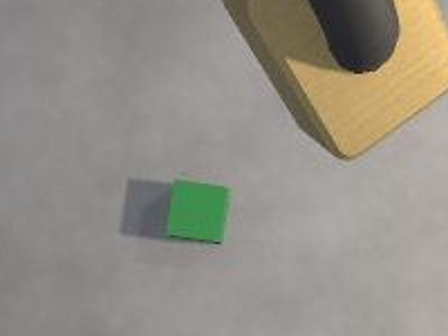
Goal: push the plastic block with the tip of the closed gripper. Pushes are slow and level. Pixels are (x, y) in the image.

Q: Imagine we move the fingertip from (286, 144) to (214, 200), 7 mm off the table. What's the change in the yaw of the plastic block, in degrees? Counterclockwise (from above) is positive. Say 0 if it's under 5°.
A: 0

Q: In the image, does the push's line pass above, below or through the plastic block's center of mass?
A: Through it

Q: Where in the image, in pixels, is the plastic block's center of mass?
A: (198, 212)

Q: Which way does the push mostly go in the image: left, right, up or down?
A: left
